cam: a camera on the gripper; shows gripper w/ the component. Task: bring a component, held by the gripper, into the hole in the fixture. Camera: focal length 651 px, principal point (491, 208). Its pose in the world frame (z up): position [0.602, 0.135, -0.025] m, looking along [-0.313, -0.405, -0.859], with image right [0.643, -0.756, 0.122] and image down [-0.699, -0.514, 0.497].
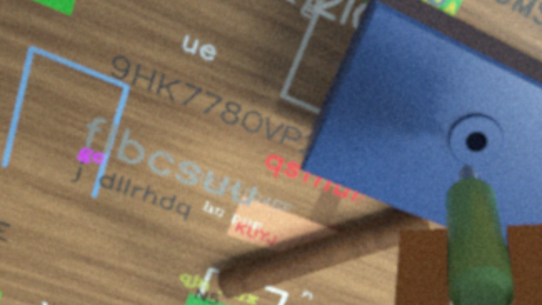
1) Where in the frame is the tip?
(466, 164)
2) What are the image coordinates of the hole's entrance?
(476, 141)
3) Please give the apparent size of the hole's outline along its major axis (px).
23 px
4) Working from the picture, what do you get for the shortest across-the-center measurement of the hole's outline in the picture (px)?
21 px
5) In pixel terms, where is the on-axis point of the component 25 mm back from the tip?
(470, 201)
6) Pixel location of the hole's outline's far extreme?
(478, 151)
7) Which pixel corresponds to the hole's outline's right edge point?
(487, 139)
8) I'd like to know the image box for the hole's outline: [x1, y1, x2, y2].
[465, 131, 487, 152]
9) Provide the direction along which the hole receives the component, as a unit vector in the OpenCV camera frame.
[-0.12, -0.50, 0.86]
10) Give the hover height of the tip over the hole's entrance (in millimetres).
14.2 mm
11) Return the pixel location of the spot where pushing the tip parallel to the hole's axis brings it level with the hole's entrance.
(462, 144)
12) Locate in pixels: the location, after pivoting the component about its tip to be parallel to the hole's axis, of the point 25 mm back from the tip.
(474, 206)
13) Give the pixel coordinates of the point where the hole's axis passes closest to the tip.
(481, 161)
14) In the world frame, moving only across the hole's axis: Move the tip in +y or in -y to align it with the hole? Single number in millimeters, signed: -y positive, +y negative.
3.0
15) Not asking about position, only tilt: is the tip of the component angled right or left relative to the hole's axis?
right
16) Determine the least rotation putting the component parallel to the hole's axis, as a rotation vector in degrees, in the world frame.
[4, -1, 0]
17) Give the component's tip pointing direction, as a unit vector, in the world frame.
[-0.02, -0.07, -1.00]
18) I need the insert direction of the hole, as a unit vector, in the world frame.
[0.00, 0.00, -1.00]
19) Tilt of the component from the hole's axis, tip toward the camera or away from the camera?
away
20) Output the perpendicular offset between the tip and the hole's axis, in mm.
4.6 mm
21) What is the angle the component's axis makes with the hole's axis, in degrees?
4°
